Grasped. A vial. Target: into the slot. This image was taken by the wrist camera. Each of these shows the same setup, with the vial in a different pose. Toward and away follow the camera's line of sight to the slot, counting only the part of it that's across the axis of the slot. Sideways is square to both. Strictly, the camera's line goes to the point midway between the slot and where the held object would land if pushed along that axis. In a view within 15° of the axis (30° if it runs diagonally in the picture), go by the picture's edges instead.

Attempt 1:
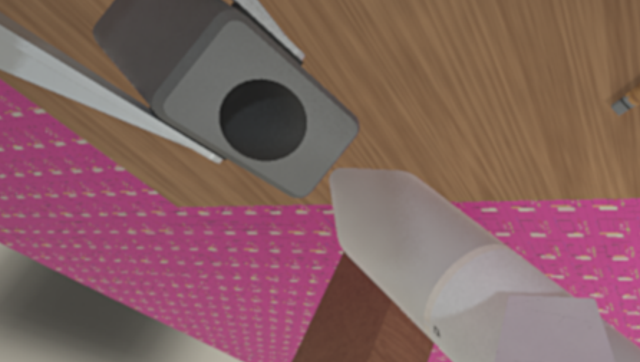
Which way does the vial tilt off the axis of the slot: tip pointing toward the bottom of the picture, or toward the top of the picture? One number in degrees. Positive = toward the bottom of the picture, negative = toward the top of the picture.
-0.1
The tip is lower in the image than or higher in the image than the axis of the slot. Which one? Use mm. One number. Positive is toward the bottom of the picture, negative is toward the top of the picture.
-6
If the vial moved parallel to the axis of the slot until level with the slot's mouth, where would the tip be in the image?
(259, 106)

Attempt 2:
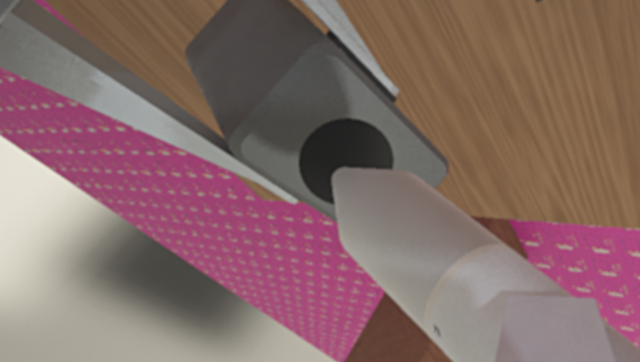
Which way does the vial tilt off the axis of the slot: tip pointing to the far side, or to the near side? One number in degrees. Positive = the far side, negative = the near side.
-3.3
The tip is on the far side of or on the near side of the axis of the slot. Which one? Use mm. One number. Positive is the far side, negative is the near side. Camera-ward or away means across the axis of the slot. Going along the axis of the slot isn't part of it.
-4
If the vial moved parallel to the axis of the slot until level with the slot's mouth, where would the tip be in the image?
(330, 160)

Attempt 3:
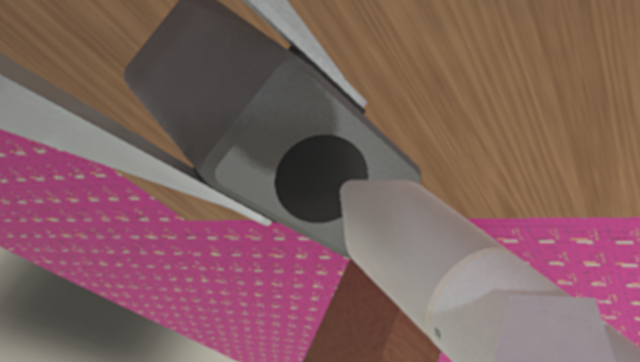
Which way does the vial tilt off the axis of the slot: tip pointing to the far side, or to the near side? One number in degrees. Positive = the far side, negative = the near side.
3.1
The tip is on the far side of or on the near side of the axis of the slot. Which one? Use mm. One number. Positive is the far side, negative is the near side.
1
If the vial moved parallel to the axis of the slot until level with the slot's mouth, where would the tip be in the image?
(334, 176)

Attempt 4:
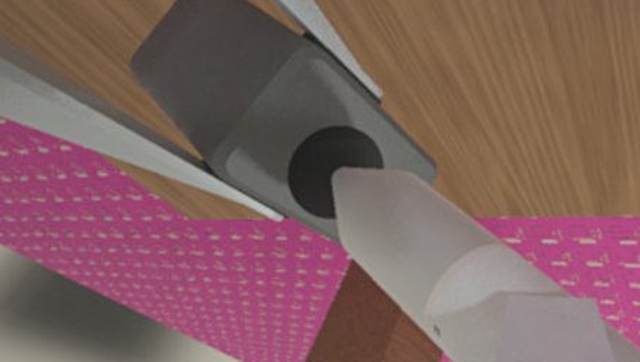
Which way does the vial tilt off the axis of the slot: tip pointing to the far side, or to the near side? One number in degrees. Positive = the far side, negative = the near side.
0.0
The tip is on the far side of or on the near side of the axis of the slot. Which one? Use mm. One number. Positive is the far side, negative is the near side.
0
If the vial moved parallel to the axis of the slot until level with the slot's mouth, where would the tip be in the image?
(338, 174)

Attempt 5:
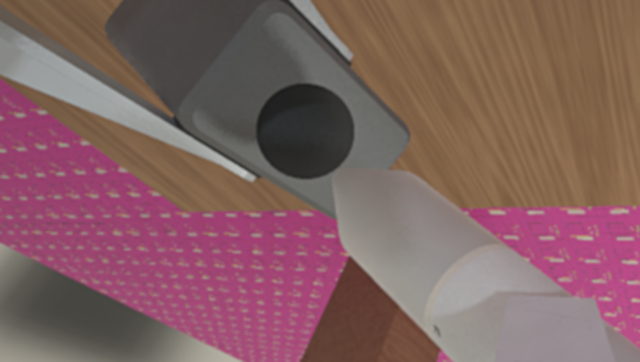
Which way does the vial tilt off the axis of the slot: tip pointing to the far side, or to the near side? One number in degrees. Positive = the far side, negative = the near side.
0.0
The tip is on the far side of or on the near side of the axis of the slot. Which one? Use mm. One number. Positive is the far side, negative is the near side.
5
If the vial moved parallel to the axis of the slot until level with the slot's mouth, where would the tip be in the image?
(314, 153)

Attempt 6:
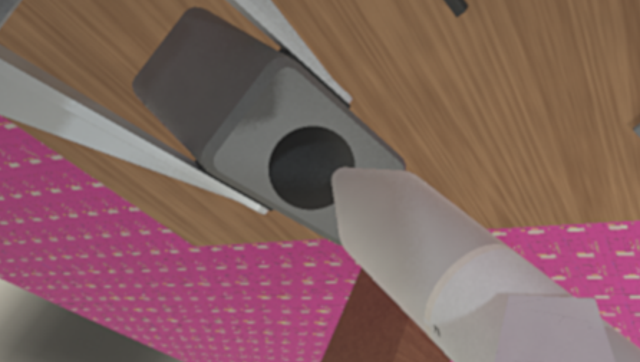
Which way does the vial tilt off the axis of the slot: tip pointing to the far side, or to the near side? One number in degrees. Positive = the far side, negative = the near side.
-2.0
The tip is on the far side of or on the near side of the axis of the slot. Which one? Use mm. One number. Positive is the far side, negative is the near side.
-9
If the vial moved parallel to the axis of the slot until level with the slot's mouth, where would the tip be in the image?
(300, 145)
